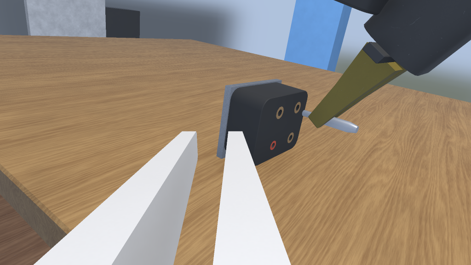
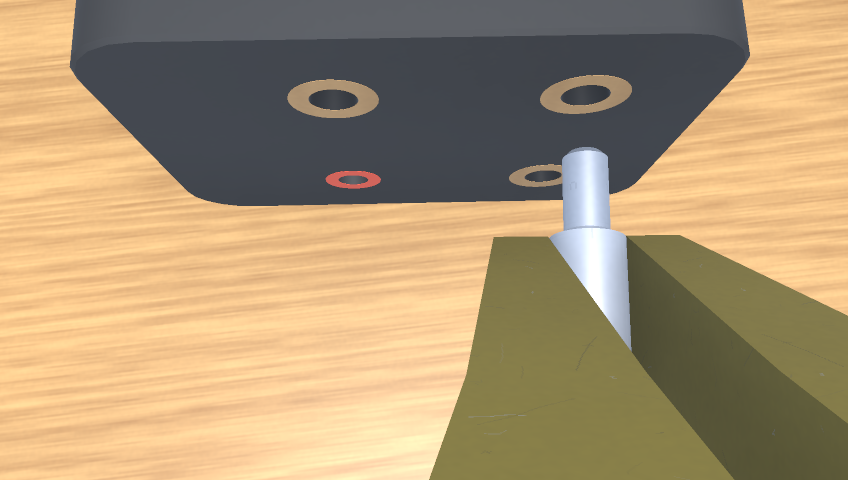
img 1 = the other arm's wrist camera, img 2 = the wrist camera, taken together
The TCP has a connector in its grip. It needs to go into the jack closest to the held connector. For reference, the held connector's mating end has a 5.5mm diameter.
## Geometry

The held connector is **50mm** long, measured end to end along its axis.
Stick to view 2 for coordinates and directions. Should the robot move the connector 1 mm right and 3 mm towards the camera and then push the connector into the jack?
No. Tilt the connector's rear end 3 deg right and 3 deg away from the camera, pivoting on its leading end. Then make that move, and guide it straight in.
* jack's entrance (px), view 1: (297,107)
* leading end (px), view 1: (303,112)
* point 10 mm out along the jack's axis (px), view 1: (307,110)
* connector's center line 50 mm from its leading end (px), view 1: (356,129)
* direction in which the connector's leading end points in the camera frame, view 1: [-0.72, -0.32, 0.62]
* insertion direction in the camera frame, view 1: [-0.75, -0.35, 0.56]
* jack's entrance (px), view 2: (585,95)
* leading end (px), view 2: (584,153)
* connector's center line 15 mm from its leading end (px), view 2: (588,271)
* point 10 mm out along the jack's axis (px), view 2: (591,173)
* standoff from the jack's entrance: 6 mm
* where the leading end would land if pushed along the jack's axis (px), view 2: (580,105)
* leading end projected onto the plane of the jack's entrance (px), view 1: (296,110)
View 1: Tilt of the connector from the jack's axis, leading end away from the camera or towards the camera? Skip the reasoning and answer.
away
